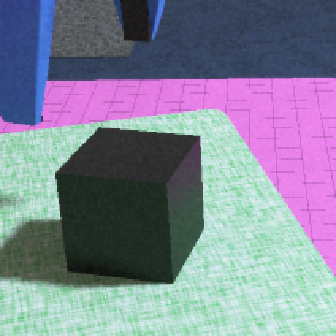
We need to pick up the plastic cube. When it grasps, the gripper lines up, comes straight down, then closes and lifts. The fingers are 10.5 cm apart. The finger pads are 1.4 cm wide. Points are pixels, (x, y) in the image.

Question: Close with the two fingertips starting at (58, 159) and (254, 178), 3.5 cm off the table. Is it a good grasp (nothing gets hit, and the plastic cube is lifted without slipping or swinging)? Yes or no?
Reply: Yes
